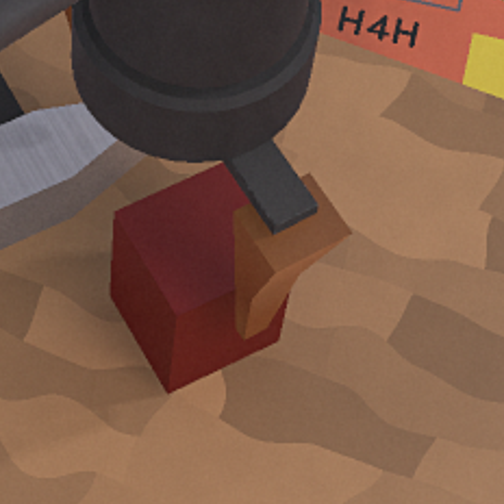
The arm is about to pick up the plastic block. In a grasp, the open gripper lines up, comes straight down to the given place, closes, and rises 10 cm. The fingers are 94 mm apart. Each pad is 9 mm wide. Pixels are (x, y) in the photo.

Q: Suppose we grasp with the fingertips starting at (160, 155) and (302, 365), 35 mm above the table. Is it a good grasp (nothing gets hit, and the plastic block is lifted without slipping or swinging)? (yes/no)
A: yes
